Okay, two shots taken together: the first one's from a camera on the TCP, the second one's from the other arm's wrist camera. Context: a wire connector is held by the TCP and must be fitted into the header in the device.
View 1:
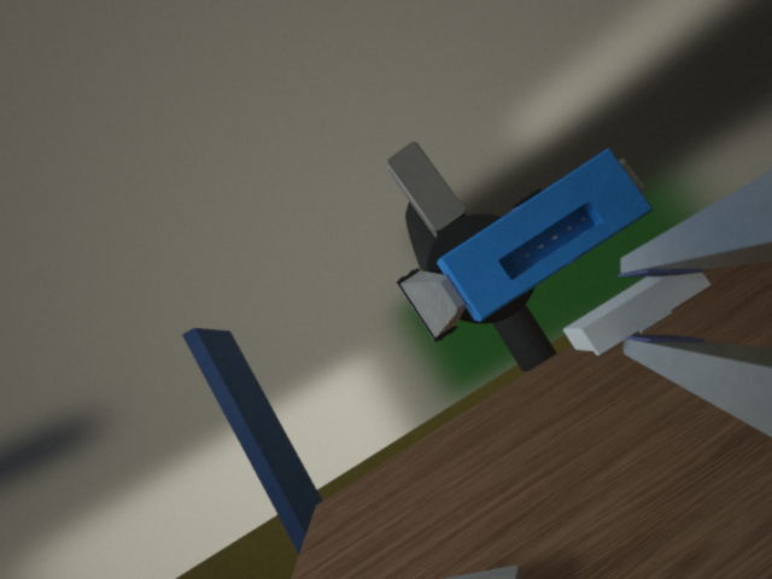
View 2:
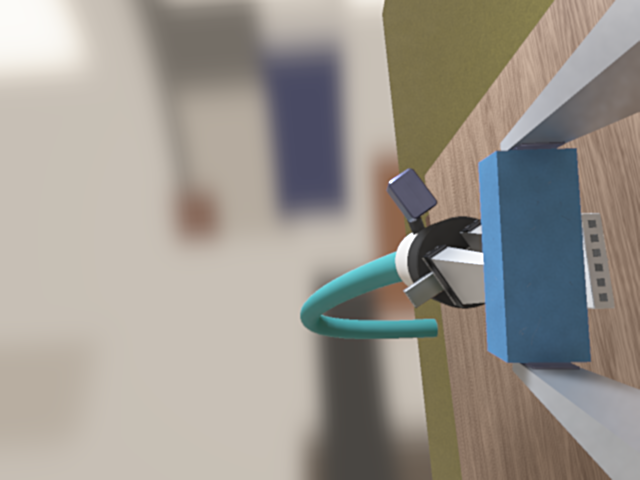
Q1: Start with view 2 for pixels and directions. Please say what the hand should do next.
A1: Swing the wire connector's back end 4 degrees up in the image, pivoting on its leading end. Shift the wire connector 0.0023 m up in the image and 0.0319 m toward the camera. Then push it straight in.
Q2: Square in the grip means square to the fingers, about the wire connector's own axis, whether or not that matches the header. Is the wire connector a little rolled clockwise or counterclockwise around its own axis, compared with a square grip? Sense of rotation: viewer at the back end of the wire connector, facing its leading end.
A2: counterclockwise
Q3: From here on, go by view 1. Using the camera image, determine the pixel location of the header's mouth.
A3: [550, 240]
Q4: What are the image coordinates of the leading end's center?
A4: [616, 310]
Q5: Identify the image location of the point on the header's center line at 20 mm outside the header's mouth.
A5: [572, 230]
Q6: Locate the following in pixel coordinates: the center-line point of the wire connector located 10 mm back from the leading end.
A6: [633, 308]
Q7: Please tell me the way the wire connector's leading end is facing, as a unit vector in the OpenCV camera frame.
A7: [0.03, 0.11, 0.99]
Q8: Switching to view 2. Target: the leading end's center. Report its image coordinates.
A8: [597, 260]
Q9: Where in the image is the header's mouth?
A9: [525, 254]
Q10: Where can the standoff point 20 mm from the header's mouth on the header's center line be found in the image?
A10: [500, 255]
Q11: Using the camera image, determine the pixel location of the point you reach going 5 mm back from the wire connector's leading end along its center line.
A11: [588, 260]
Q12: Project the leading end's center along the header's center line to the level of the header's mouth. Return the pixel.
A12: [609, 260]
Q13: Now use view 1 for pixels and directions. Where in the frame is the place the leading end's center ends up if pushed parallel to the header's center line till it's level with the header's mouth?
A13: [608, 310]
